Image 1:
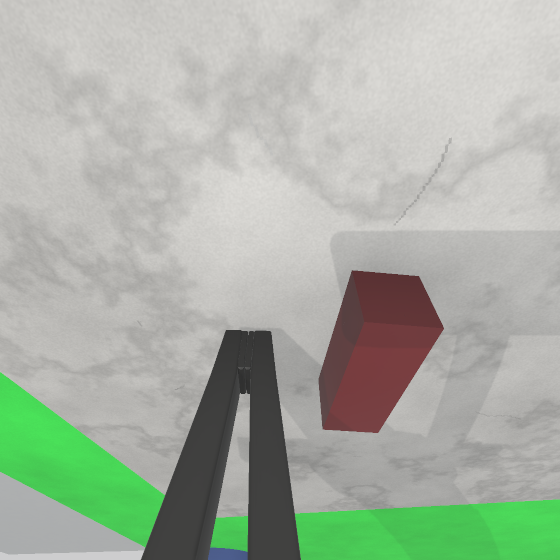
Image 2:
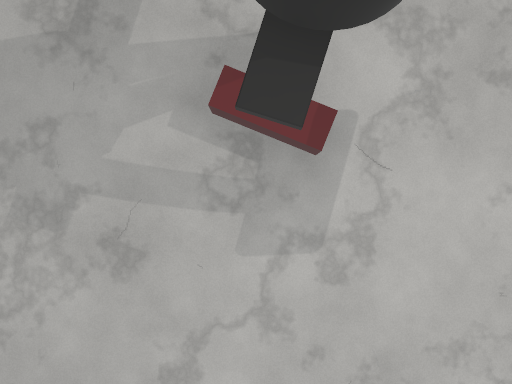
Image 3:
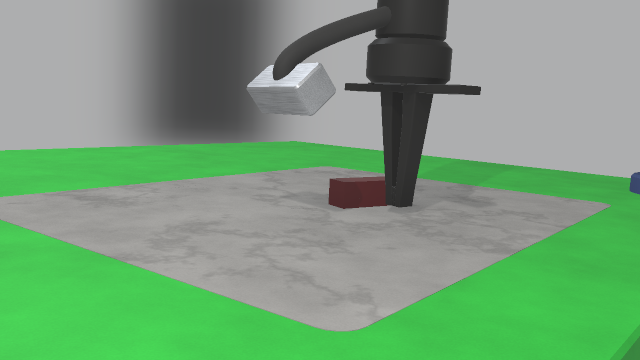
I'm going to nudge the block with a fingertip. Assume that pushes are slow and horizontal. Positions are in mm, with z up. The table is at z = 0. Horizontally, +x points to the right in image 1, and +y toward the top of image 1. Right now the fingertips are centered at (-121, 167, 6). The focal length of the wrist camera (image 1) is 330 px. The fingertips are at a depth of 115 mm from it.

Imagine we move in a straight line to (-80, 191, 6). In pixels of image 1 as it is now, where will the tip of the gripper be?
(379, 294)

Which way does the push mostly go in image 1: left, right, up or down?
right

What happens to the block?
It slides, and turns clockwise by about 30° (seen from above).

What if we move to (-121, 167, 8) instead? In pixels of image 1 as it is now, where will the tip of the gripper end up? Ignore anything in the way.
(248, 346)

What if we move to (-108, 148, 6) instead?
(284, 375)

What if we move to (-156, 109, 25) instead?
(169, 466)

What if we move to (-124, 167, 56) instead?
(215, 514)

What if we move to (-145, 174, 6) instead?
(176, 330)

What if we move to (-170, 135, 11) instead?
(130, 401)
